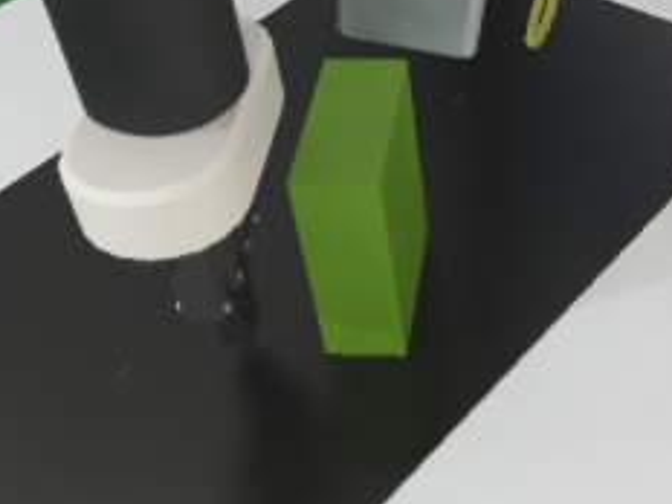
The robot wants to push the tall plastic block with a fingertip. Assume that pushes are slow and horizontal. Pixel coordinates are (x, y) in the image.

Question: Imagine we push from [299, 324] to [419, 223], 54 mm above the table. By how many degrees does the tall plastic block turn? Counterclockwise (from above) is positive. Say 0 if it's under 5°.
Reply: 32
